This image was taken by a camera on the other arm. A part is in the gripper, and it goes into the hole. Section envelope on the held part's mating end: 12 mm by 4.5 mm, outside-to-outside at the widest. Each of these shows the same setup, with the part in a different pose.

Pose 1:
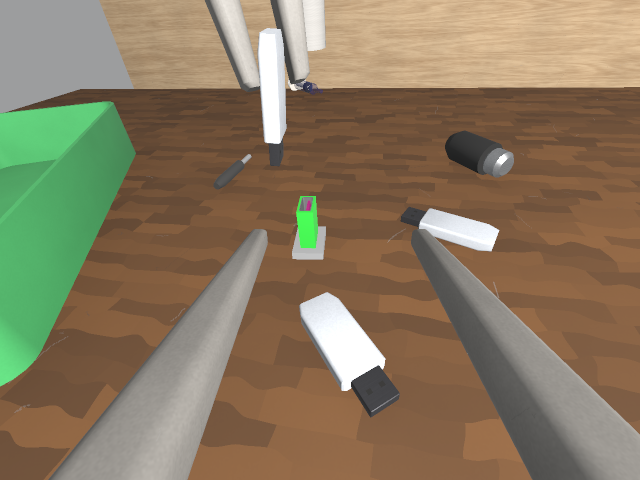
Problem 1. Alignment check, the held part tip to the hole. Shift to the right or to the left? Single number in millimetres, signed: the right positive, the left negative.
11.7

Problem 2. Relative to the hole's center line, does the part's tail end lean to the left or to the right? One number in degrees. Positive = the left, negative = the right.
-5

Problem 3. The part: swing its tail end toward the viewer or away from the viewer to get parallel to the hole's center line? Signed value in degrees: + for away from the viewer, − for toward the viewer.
3

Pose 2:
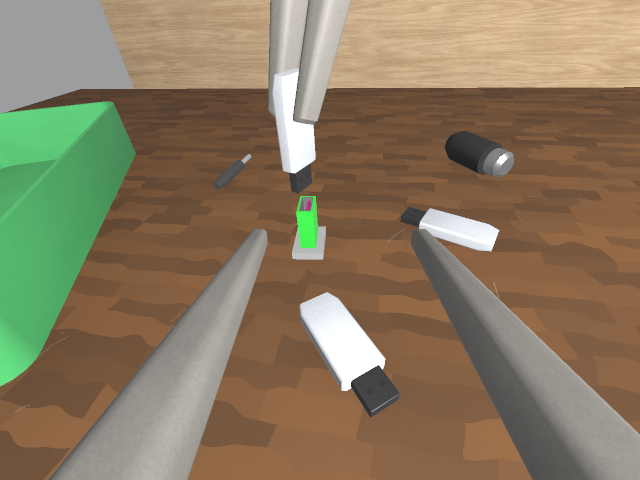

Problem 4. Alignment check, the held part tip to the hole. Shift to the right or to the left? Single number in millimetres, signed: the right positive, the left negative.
1.4

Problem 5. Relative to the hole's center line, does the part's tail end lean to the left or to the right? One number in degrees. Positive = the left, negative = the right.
0

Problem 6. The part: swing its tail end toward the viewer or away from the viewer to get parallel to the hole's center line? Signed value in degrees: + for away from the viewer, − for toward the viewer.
0

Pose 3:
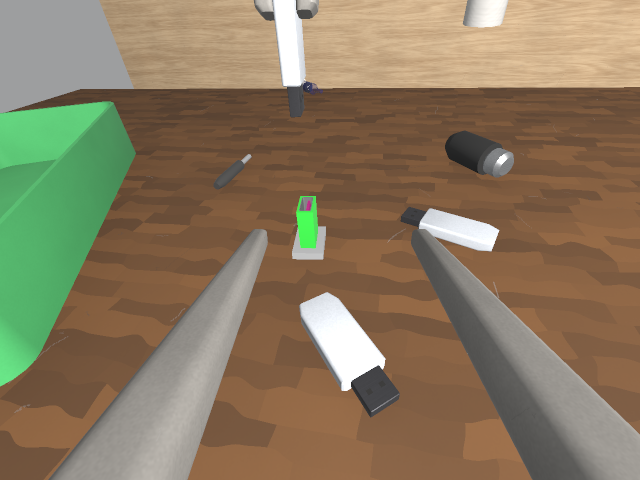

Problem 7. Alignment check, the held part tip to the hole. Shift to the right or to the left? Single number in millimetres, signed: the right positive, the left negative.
0.0

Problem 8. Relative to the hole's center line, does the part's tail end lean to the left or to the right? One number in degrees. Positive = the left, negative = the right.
0

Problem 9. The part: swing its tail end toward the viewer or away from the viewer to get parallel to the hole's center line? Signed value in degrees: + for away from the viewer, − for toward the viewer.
0

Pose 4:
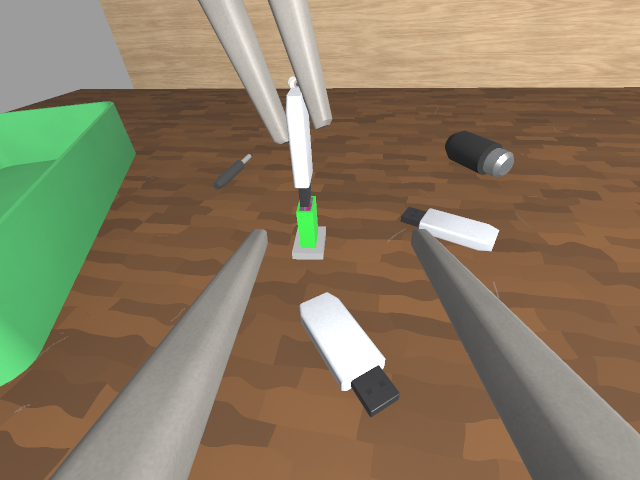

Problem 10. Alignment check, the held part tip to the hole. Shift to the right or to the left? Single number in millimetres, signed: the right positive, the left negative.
0.0

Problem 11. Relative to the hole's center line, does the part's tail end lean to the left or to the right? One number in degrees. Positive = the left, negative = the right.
0

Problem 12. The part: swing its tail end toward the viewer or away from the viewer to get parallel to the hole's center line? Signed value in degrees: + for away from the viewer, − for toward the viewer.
0

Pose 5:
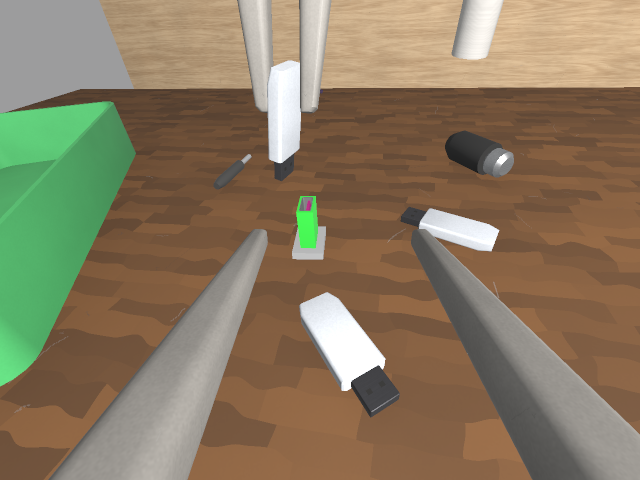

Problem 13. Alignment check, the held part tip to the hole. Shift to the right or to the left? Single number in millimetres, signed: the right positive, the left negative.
9.6

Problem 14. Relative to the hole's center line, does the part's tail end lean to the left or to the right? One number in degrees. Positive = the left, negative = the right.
-8

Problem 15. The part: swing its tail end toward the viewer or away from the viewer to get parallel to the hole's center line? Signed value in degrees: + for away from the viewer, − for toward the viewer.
8

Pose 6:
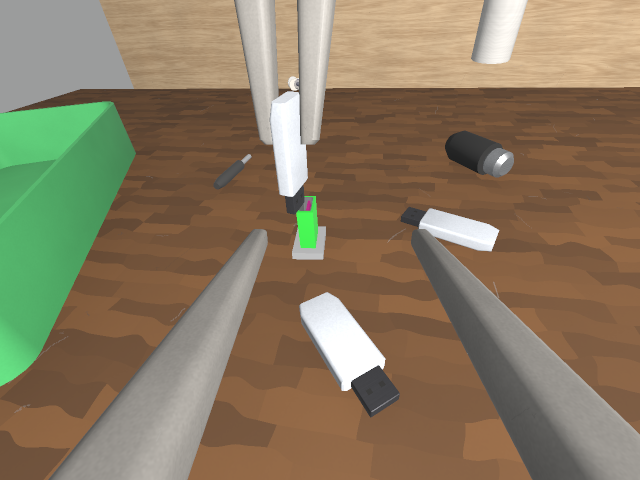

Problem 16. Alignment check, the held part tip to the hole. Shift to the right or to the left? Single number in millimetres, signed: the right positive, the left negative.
5.3

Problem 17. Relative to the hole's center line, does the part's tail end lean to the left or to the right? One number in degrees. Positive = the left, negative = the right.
-1

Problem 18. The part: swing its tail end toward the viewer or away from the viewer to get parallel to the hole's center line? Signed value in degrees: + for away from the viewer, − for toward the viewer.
3

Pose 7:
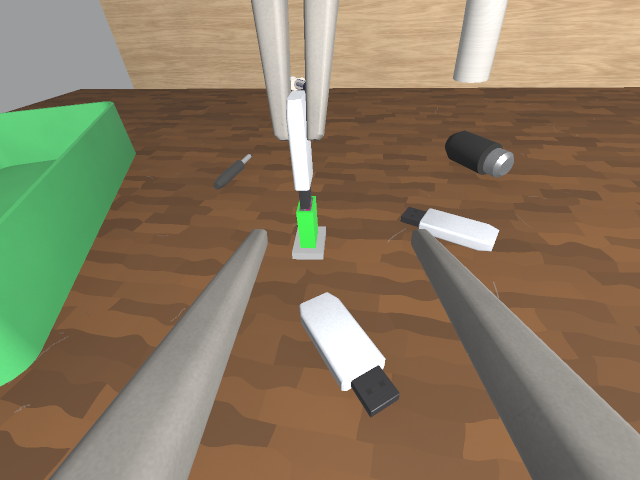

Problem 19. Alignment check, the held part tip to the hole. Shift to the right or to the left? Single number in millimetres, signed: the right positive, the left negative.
0.0

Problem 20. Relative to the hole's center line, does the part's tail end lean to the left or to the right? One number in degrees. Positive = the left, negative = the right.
0

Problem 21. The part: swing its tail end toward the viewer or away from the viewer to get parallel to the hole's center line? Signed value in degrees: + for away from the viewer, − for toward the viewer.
0

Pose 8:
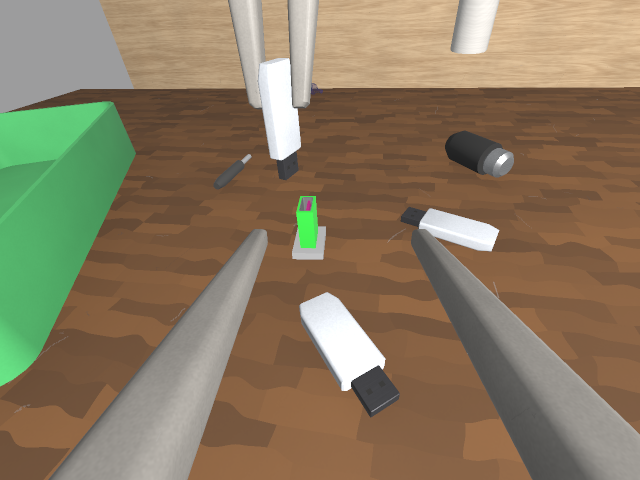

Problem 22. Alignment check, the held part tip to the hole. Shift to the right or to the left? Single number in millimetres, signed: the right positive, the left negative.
7.2

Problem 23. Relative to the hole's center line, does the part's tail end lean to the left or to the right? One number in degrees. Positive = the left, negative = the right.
0

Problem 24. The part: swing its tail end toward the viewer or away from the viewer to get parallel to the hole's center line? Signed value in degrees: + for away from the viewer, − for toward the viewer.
0
